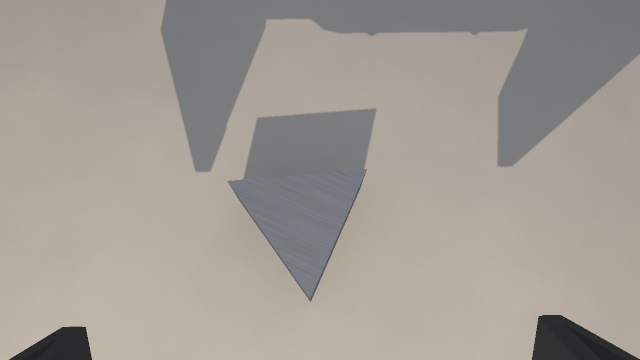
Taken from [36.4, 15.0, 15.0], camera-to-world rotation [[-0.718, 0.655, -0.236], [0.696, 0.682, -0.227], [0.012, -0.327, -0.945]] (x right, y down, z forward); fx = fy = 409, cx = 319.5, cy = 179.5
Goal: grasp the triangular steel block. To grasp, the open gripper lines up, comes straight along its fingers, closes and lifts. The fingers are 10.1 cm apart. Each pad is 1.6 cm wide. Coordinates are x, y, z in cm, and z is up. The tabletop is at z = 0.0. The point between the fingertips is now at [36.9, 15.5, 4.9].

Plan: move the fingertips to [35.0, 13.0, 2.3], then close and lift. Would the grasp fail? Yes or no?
Yes
